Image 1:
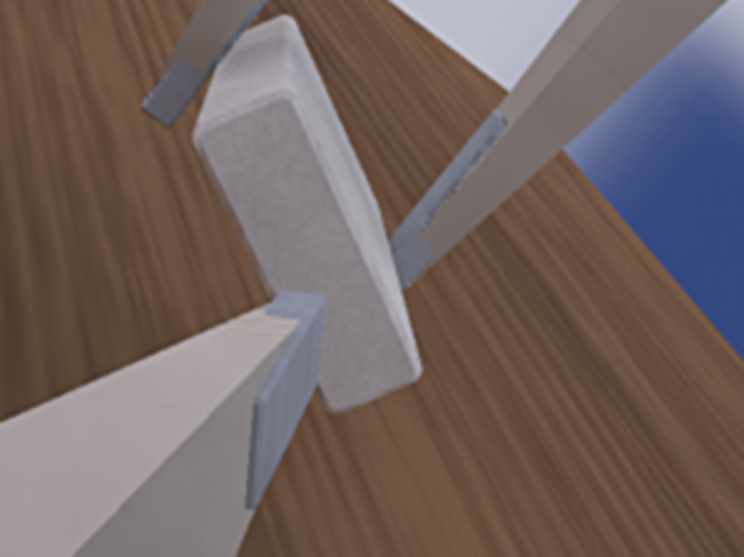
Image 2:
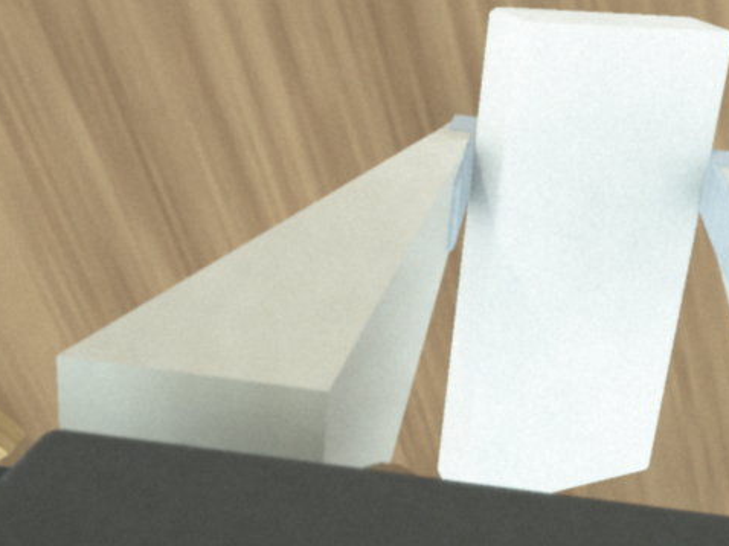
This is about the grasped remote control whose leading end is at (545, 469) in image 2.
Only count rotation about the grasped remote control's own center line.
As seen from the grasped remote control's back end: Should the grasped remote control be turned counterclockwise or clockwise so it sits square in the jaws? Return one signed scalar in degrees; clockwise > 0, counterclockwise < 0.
28

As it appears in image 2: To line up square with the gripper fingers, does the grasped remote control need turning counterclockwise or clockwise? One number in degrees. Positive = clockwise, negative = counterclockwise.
28

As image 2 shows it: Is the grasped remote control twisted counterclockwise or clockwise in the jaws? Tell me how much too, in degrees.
28 degrees counterclockwise
